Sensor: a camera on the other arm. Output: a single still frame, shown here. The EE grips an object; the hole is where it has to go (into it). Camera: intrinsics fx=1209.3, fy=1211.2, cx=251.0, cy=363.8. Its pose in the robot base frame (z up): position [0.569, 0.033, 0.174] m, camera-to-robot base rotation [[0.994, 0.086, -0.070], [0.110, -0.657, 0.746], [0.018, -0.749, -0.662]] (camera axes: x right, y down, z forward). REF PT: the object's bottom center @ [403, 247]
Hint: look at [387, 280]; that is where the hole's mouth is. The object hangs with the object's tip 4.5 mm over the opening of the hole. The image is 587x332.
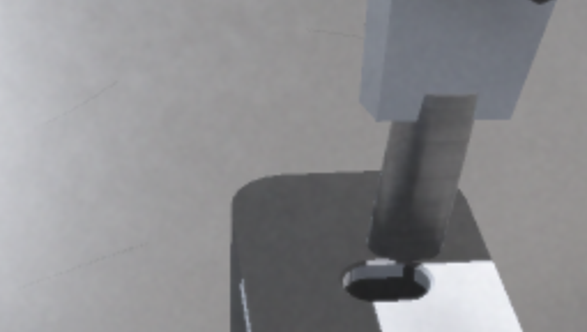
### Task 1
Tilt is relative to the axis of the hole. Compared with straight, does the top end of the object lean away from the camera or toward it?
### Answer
away

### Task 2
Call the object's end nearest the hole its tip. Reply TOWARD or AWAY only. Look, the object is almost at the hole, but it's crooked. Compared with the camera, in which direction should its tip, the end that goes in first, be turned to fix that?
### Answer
AWAY
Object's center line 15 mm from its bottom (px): [432, 124]
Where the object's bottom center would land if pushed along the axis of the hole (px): [399, 279]

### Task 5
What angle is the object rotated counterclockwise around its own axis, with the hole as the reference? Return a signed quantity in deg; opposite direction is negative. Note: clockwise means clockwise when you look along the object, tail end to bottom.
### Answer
12

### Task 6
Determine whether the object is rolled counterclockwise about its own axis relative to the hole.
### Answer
Yes
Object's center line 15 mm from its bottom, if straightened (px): [418, 129]
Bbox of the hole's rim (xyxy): [343, 261, 431, 299]

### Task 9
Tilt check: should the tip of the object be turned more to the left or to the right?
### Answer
right

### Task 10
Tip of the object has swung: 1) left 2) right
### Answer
1
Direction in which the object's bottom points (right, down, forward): [-0.13, 0.81, 0.58]

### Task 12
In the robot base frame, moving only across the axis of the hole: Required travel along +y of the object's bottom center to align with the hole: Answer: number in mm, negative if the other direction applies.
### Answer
-0.4

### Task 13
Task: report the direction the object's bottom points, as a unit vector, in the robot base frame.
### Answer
[-0.10, -0.11, -0.99]

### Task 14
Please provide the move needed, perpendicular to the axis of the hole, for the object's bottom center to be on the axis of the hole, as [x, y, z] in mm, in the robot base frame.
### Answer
[-1.4, -0.4, 0.0]

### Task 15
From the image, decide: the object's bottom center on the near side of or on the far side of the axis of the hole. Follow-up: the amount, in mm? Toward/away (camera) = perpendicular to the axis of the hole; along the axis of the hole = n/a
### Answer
Far side, 0.4 mm

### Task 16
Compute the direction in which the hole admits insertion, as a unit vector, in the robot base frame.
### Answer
[0.00, 0.00, -1.00]
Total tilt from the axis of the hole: 9°
